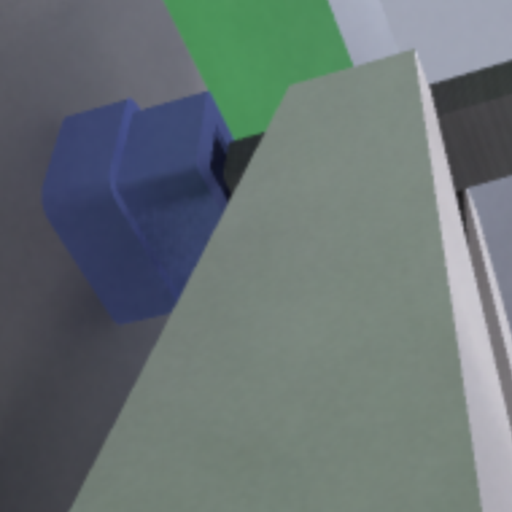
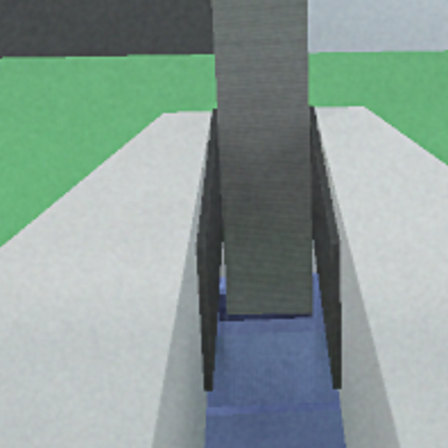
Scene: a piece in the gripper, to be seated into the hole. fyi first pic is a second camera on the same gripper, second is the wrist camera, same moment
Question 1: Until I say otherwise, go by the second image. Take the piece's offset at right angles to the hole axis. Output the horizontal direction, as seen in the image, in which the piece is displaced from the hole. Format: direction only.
right

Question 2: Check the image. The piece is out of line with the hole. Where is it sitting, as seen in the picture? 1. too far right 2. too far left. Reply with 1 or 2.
1

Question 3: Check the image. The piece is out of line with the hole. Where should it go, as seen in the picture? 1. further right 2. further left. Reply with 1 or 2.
2

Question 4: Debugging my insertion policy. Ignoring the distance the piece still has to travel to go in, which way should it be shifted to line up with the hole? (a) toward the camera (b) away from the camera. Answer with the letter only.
b

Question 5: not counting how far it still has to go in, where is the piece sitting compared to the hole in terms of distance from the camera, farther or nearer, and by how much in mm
nearer, 1.2 mm
